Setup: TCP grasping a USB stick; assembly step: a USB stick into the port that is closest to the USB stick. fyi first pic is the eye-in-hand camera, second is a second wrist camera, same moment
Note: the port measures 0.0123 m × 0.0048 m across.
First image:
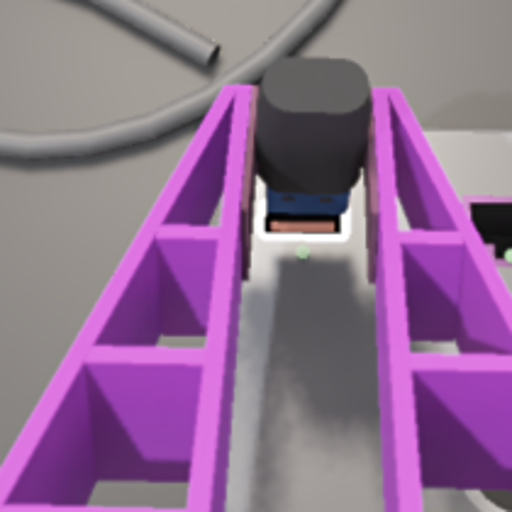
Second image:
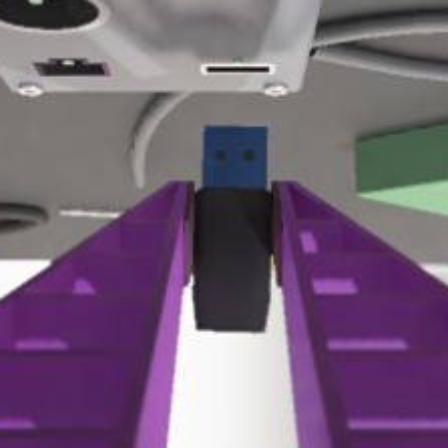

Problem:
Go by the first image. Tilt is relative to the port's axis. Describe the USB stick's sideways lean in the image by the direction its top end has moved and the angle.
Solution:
Right, 2°

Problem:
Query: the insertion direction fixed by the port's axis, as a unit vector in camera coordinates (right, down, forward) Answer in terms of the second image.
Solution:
[0.00, -0.98, 0.20]

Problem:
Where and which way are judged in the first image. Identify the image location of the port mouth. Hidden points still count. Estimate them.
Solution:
[303, 219]

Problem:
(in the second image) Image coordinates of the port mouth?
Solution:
[238, 69]

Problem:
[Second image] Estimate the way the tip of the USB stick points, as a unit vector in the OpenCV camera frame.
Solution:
[0.03, -0.98, 0.20]

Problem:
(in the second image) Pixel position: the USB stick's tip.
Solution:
[235, 128]

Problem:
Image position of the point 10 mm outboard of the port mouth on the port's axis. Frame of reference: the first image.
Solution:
[303, 195]

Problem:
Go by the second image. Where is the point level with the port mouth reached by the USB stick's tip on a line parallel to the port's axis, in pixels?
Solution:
[235, 67]

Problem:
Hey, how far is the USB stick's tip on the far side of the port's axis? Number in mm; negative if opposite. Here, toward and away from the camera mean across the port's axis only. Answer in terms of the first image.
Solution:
-1

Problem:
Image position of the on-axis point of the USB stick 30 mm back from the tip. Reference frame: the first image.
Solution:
[313, 112]

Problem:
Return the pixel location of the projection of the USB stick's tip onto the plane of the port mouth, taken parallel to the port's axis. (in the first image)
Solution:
[306, 227]

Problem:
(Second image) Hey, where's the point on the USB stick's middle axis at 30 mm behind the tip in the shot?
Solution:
[231, 288]

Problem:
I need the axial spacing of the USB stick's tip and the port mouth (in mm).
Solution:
12 mm

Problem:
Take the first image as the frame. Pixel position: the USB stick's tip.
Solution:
[306, 198]

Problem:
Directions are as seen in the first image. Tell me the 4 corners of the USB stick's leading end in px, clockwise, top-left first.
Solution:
[265, 182], [347, 185], [347, 215], [264, 212]
